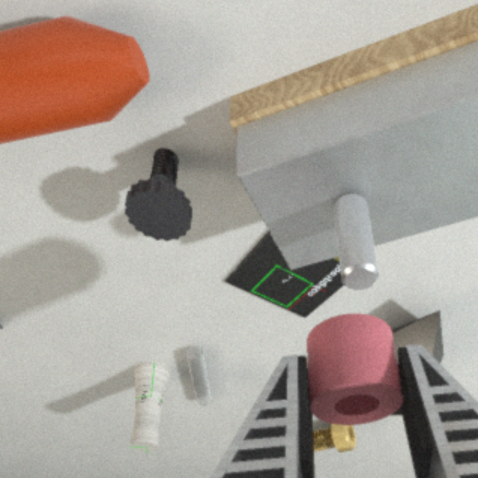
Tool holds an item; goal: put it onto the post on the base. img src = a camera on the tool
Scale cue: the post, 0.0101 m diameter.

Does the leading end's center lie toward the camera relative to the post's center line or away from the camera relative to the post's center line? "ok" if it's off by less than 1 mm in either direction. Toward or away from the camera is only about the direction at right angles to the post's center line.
away
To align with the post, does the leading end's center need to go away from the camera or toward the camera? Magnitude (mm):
toward, 5 mm
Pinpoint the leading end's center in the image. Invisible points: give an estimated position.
(349, 339)
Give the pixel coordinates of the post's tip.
(360, 279)
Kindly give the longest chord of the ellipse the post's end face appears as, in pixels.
31 px
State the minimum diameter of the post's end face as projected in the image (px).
21 px
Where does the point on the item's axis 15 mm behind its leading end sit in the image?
(355, 389)
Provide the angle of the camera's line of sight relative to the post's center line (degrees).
48°
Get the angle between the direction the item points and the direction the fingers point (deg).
15°
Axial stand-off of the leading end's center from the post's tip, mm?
15 mm
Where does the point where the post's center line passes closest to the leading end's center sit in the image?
(366, 326)
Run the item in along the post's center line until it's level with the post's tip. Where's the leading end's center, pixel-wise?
(344, 294)
